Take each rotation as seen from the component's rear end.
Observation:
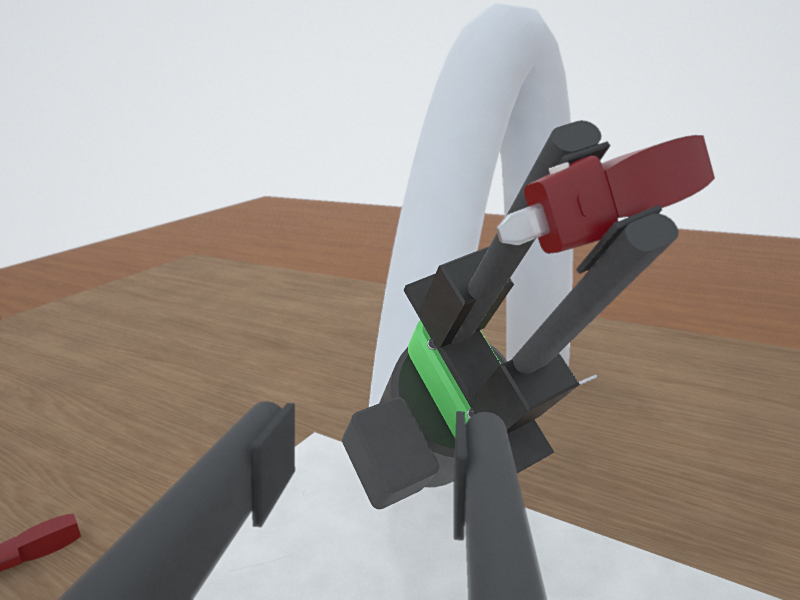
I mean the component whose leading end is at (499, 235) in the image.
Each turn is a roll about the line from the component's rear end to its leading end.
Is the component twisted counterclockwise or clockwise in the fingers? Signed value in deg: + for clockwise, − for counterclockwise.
-29

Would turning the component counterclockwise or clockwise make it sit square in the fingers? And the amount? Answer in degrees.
29° clockwise

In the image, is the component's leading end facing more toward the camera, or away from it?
toward
